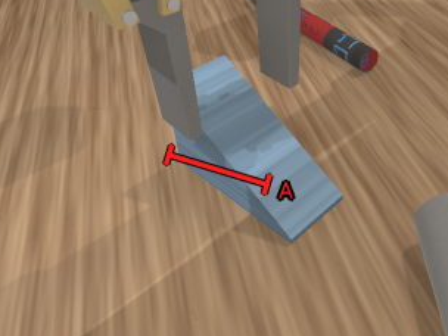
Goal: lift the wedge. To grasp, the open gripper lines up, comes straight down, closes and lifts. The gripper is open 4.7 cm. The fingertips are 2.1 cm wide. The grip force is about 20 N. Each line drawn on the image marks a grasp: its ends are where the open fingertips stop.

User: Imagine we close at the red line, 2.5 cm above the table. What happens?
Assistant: It slips out as the fingers close.
